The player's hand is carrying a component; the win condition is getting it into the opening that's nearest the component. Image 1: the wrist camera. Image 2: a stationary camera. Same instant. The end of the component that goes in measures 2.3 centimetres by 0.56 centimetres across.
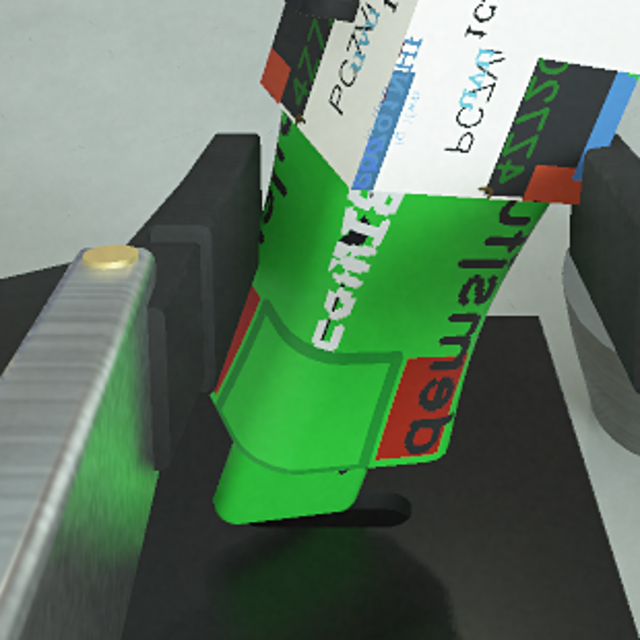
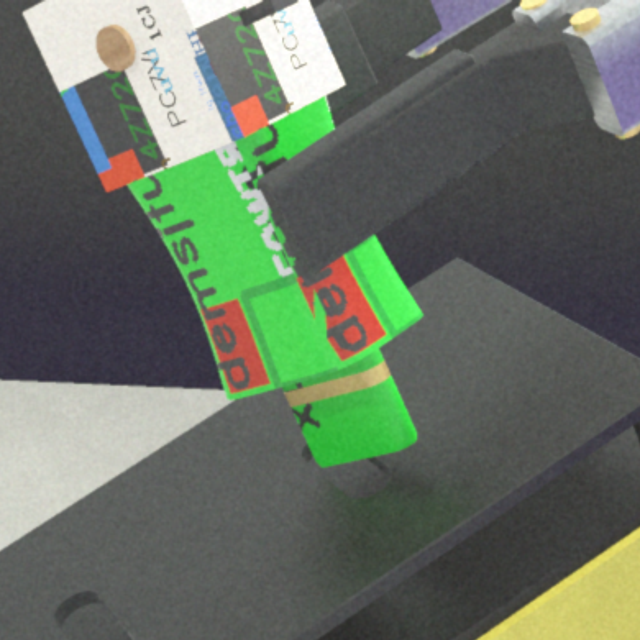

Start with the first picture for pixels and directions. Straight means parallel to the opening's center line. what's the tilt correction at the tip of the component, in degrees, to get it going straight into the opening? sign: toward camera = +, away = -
+8°
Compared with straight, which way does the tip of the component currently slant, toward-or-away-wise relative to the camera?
Away from the camera
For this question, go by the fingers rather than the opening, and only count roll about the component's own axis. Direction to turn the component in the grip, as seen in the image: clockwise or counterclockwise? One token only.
clockwise
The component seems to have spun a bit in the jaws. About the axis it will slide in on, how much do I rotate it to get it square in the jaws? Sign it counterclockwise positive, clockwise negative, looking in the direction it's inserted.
-29°
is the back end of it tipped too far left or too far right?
right
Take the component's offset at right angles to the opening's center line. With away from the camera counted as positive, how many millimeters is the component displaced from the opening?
-2.5 mm
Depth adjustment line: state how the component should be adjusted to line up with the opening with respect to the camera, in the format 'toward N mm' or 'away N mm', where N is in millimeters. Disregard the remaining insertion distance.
away 2.5 mm
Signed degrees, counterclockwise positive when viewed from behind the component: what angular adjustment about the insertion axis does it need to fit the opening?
-30
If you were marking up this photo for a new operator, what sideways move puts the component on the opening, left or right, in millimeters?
Right, 5.8 mm
